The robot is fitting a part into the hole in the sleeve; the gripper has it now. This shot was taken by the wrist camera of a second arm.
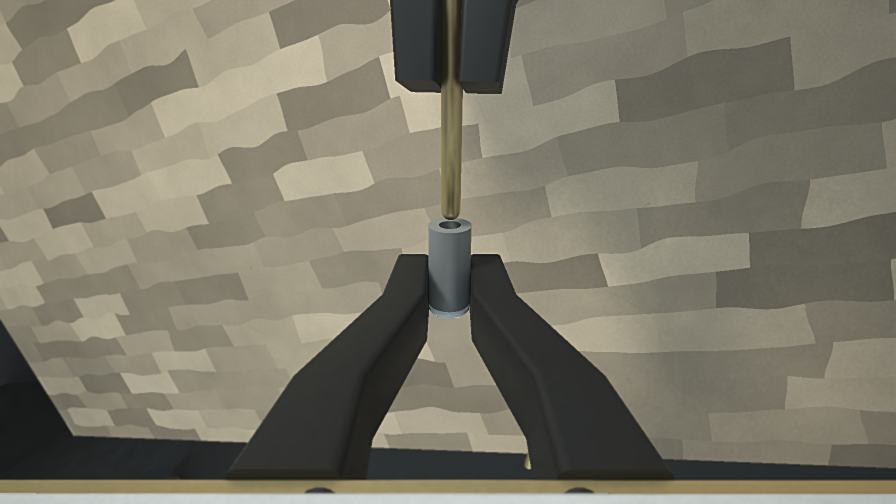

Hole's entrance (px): (449, 224)
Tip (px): (450, 219)
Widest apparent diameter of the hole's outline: 22 px
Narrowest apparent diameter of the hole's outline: 8 px
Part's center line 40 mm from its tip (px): (452, 53)
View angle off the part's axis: 70°
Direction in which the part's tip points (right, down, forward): [-0.01, 0.91, 0.41]
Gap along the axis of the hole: 1.5 mm
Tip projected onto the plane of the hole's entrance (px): (450, 224)
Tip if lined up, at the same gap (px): (449, 219)
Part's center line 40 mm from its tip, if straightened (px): (452, 53)
